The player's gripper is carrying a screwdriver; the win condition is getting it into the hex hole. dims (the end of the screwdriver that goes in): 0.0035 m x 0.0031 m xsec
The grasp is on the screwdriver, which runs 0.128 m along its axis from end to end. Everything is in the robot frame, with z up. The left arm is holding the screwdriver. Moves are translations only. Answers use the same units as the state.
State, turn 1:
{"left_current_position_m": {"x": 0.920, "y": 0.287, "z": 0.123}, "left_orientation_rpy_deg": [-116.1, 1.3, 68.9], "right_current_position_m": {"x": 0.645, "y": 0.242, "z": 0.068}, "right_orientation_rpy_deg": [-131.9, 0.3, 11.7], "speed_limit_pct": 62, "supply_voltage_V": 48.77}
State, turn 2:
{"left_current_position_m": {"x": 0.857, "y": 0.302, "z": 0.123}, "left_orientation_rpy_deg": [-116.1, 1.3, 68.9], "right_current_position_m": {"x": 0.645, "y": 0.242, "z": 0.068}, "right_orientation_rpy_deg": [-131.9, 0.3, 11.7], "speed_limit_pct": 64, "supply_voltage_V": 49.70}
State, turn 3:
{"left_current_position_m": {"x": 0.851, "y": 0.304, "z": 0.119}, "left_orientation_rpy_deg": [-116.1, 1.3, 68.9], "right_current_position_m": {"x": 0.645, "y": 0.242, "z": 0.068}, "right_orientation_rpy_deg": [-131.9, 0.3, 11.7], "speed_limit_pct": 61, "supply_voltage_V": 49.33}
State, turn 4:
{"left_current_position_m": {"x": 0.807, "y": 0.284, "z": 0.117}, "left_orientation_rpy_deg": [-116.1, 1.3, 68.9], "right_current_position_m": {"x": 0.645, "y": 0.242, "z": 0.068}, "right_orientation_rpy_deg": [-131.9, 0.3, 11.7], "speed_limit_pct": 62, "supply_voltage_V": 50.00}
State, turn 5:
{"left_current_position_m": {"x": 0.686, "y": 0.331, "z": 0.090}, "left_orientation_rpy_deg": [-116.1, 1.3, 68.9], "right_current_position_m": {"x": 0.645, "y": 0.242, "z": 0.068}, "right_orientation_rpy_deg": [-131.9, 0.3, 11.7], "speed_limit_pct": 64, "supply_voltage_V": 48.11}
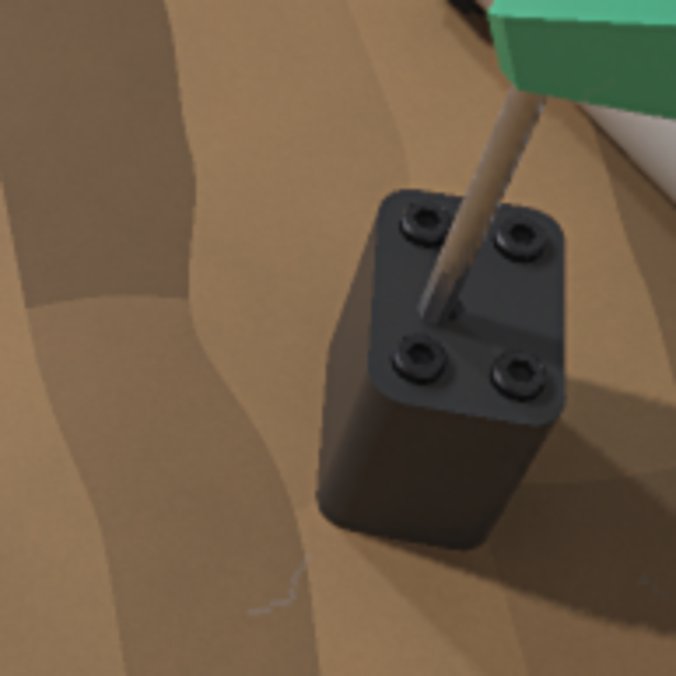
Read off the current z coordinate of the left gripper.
0.090
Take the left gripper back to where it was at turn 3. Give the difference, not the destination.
{"x": 0.165, "y": -0.027, "z": 0.029}
